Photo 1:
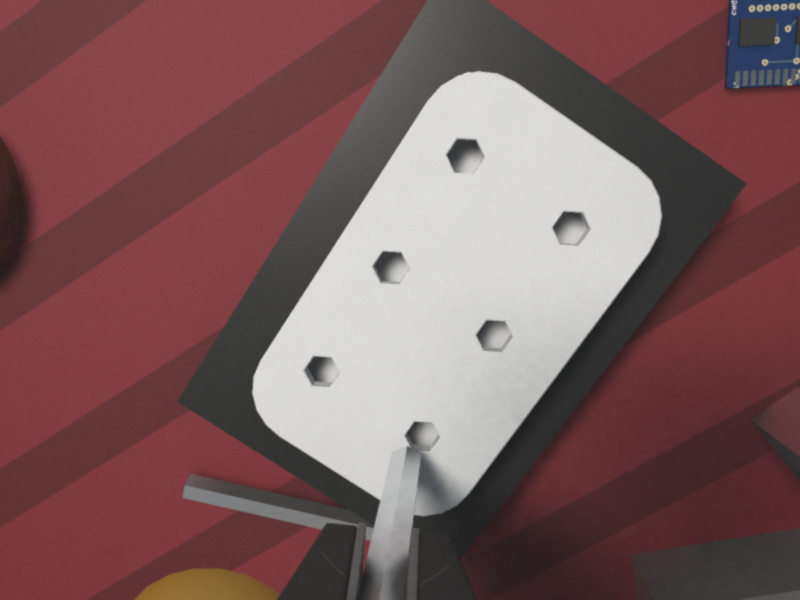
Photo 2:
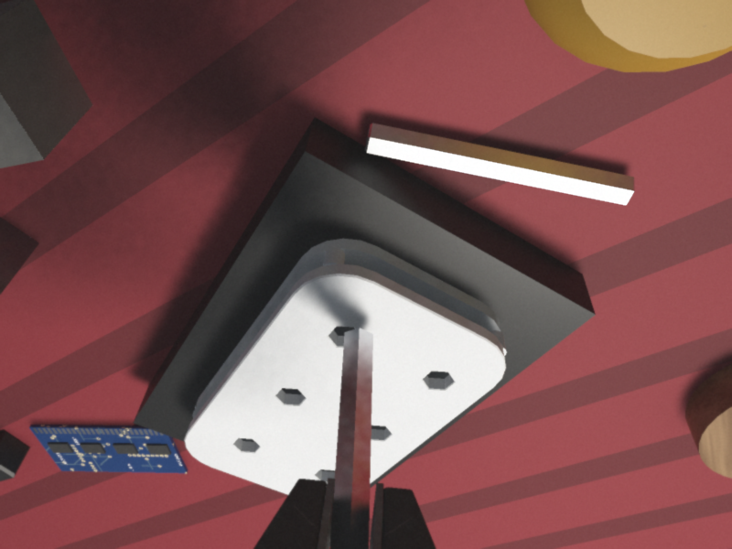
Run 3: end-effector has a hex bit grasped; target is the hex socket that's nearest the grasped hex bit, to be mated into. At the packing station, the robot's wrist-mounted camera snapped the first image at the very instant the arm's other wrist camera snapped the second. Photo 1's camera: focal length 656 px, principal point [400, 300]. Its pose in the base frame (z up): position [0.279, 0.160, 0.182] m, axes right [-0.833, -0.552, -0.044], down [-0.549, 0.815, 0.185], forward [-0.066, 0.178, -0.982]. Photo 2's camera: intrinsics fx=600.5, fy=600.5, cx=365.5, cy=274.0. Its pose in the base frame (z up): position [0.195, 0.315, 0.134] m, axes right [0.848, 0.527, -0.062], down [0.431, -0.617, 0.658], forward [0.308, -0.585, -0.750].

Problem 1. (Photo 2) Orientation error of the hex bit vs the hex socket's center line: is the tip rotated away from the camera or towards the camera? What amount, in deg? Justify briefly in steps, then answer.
If it were straight, the hex bit would be seen about 47° from end-on
It's seen about 49° from end-on
Its back end leans 49 - 47 = 2° away from the camera, so its tip points towards the camera
Final answer: Towards, 2°

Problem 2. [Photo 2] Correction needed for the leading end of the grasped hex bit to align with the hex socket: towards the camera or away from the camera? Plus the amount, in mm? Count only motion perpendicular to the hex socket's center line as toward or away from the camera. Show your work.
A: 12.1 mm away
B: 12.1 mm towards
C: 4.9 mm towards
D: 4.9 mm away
Photo 2: tip at [358, 337], hex socket at [344, 337]
Photo 1: tip at [405, 460], hex socket at [422, 437]
Let g be the gap along the axis, d the offset away from photo 2's camera, and s the offset to the right in photo 2
s ≈ 3.4 mm
In photo 2 it looks -0.4 mm out along the axis: 0.74 g + 0.67 d - 0.01 s = -0.4
In photo 1 it looks 5.7 mm out along the axis: 0.38 g - 0.92 d - 0.09 s = 5.7
Solving: g = 3.9 mm, d = -4.9 mm
Final answer: D

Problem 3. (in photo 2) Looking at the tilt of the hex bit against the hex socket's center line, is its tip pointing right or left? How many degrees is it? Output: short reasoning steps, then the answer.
Tip at [358, 337]
30 mm back along its center line: [353, 446]
If it were straight, that would be at [348, 444]
The difference has a component of 5.6 px right
At about 4.82 px/mm, that's 5.6 / 4.82 = 1.2 mm
Its back end leans asin(1.2 / 30) = 2° that way, so its tip points left
Final answer: Left, 2°
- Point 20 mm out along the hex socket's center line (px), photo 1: [421, 473]
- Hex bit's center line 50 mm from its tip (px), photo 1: [384, 582]
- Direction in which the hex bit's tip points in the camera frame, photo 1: [0.08, -0.16, 0.98]
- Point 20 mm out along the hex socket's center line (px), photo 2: [337, 401]
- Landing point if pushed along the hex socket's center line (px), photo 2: [359, 325]
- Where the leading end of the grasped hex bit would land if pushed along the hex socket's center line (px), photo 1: [406, 453]

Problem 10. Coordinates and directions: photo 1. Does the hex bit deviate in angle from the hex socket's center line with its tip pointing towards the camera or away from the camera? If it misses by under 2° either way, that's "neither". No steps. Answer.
neither

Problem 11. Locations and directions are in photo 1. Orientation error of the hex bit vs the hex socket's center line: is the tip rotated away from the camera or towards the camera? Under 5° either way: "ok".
ok
